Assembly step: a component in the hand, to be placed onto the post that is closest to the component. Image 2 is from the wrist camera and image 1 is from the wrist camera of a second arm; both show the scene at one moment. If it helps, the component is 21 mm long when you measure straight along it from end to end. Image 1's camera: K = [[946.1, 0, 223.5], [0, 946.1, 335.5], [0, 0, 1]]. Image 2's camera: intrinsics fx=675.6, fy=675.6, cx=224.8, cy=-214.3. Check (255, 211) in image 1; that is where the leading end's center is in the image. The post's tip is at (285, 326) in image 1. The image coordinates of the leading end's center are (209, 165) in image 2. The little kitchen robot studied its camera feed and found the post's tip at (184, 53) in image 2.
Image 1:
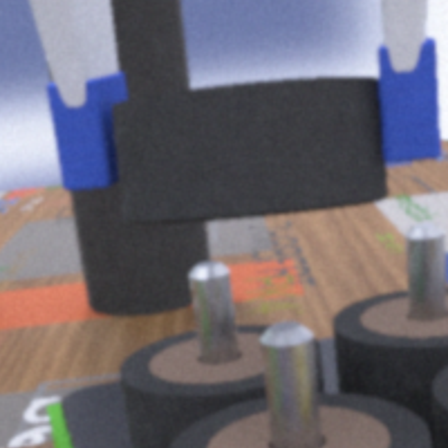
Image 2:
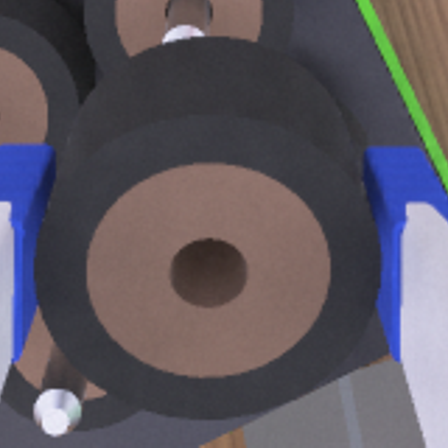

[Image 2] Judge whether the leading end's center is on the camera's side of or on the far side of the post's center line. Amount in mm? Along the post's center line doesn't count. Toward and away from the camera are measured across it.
far side, 11.0 mm

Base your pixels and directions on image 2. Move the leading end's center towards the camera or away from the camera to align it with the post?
towards

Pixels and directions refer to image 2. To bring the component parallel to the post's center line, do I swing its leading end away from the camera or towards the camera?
away

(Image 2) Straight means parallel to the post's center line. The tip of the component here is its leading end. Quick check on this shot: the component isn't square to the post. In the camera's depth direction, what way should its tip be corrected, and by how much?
Away from the camera, 8.2°

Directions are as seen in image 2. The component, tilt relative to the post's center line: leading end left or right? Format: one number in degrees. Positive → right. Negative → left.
-0.8
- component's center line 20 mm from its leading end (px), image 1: (245, 97)
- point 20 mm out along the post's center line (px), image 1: (274, 213)
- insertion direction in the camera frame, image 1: [0.12, 0.94, 0.31]
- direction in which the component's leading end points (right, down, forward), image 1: [0.09, 0.98, 0.17]
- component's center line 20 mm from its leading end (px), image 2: (208, 269)
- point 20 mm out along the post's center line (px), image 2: (179, 102)
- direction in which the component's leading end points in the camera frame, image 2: [-0.02, -0.16, 0.99]
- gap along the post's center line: 18.4 mm
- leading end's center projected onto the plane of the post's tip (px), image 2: (210, 111)
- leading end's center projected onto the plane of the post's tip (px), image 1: (266, 308)

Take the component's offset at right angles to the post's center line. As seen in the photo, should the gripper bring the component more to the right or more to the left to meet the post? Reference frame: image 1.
It should bring it more to the right.
